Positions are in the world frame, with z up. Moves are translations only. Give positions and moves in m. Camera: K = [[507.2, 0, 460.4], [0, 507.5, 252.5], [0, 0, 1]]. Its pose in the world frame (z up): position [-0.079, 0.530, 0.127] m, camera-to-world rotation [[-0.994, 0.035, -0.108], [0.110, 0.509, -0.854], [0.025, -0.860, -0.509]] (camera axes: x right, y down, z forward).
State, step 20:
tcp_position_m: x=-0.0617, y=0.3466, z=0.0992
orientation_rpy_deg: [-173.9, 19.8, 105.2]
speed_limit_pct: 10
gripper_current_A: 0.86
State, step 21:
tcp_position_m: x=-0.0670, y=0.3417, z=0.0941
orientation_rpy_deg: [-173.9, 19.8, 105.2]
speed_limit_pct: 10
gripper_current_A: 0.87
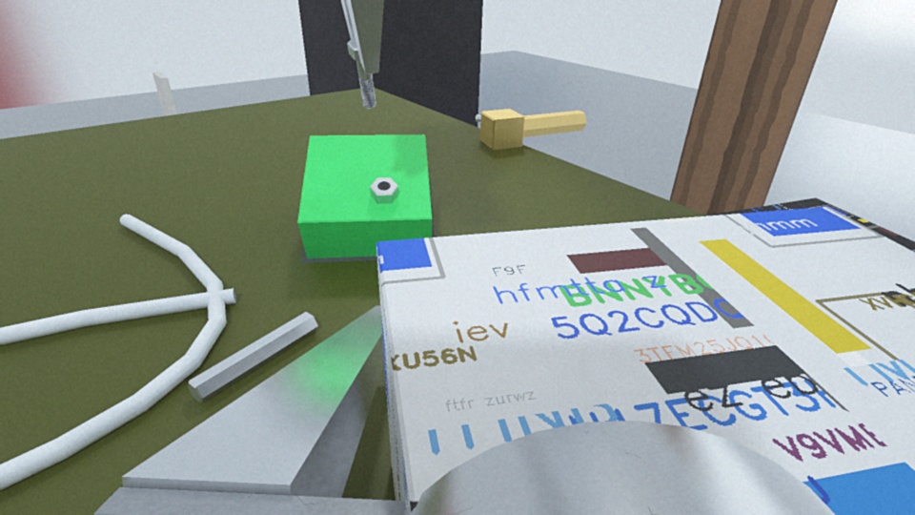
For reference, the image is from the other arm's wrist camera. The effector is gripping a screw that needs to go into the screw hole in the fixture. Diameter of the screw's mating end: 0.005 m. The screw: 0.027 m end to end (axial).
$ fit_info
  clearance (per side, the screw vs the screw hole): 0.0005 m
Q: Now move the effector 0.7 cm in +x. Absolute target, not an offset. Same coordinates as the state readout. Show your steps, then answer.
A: Now at x=-0.0670, y=0.3417, z=0.0941
Move by x=0.0070, y=0.0000, z=0.0000
x: -0.0670 + 0.0070 = -0.0600
y: 0.3417 + 0.0000 = 0.3417
z: 0.0941 + 0.0000 = 0.0941
=> x=-0.0600, y=0.3417, z=0.0941
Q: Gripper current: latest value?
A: 0.87 A
